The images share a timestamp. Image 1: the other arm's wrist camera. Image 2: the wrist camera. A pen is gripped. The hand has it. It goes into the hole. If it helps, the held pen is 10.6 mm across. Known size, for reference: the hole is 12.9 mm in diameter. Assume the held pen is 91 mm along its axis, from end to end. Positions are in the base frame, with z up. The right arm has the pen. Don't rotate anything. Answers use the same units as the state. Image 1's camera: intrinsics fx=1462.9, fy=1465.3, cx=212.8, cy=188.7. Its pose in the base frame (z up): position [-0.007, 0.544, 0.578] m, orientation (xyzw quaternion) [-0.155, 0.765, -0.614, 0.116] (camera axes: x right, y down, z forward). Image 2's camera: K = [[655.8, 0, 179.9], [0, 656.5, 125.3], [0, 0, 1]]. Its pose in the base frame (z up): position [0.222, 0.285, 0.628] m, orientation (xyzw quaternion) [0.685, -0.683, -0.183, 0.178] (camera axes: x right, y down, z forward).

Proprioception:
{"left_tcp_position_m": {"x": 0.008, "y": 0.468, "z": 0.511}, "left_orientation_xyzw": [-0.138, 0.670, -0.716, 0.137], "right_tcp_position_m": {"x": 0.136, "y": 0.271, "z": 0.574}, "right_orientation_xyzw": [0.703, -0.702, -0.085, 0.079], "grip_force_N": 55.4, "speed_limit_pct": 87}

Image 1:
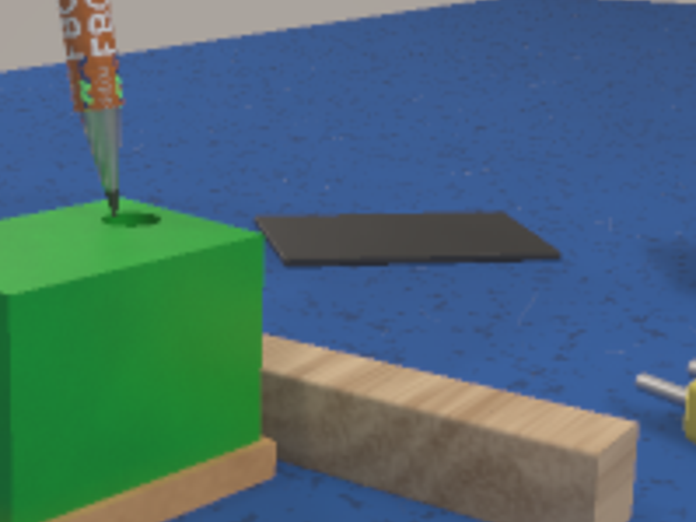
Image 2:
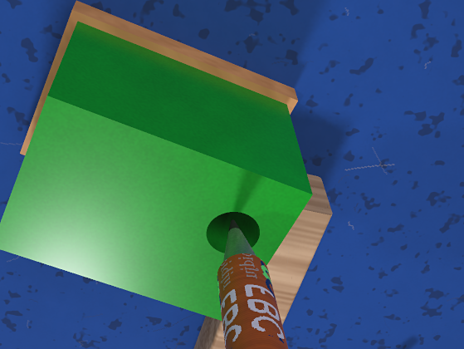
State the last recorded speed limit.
87%
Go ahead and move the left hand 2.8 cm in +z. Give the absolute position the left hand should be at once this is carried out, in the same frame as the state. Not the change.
{"x": 0.008, "y": 0.468, "z": 0.539}
